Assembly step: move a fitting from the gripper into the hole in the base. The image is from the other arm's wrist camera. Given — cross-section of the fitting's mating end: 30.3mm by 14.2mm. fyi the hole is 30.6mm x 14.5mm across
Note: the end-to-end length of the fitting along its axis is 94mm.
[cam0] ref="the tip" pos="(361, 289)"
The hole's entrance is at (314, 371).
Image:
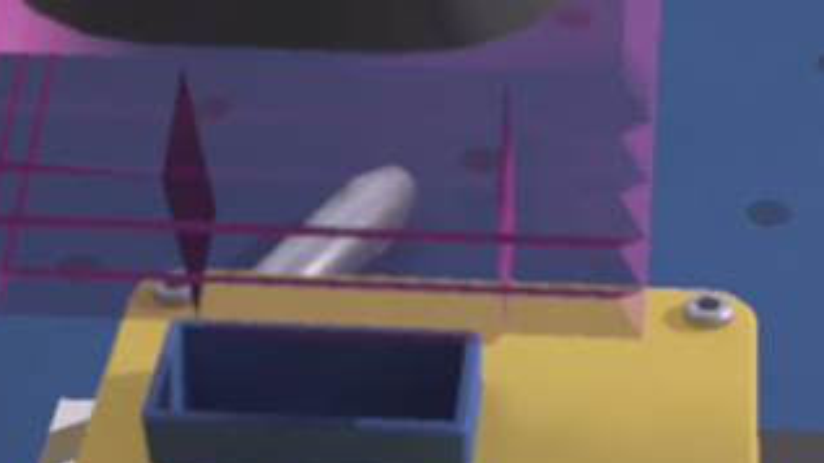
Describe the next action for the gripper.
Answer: Swing the fitting's tail end 3° right and 16° to the far side, pivoting on its tip. Move the fitting 5 mm left and 1 mm to the near side. Then slide it straight in.
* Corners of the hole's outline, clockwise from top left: (180, 323), (468, 335), (455, 422), (154, 409)
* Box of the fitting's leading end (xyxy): [218, 234, 499, 345]
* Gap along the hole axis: 9 mm
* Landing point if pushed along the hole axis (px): (366, 363)
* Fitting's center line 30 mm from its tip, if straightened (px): (341, 19)
